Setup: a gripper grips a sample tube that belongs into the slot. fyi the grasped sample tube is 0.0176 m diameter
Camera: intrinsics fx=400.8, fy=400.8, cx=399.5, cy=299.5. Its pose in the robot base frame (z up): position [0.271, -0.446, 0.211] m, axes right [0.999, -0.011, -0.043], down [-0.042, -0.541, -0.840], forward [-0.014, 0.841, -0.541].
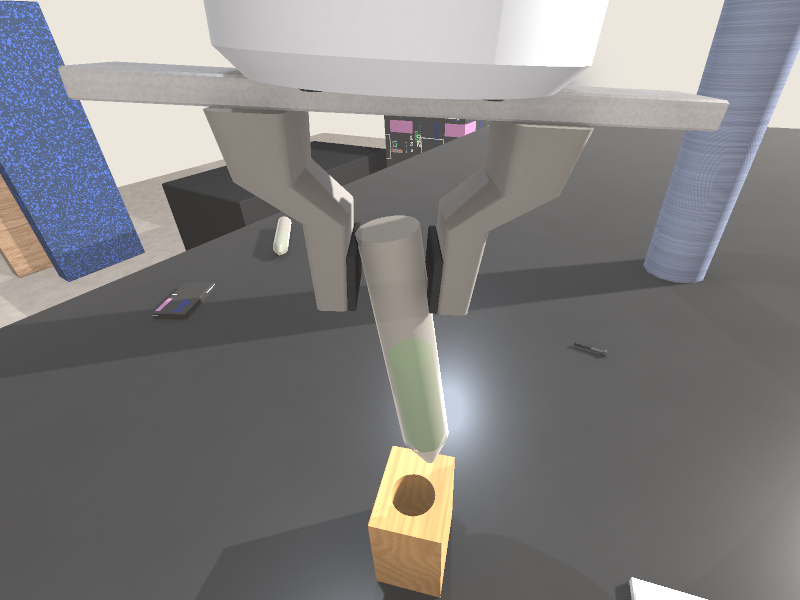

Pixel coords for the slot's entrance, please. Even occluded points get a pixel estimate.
[413, 494]
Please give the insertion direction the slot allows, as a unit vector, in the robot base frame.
[0.00, 0.00, -1.00]
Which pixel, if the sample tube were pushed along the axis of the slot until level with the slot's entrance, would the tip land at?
[430, 490]
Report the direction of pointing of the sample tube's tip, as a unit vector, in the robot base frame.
[0.11, 0.00, -0.99]
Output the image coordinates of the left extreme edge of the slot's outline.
[390, 494]
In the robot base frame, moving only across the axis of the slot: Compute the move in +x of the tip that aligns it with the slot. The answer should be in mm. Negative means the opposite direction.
-7
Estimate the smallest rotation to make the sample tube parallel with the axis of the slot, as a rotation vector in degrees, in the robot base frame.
[0, 6, 0]
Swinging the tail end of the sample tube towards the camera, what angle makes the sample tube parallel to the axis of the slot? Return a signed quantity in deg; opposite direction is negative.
0
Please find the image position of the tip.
[430, 458]
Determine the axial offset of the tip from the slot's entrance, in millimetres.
22
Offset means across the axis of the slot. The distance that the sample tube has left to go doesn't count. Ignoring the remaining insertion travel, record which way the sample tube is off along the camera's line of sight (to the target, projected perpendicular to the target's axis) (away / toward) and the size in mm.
Away, 2 mm
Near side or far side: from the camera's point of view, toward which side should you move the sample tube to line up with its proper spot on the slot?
Near side
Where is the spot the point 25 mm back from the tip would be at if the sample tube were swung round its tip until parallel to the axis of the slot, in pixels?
[429, 415]
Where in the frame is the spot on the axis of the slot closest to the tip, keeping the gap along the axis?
[411, 461]
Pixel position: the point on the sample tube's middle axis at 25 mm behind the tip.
[422, 416]
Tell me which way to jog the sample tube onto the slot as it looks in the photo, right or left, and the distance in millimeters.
Left, 7 millimeters
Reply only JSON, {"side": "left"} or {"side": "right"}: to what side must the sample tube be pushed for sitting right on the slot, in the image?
{"side": "left"}
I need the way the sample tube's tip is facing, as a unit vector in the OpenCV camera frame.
[0.15, 0.83, 0.53]
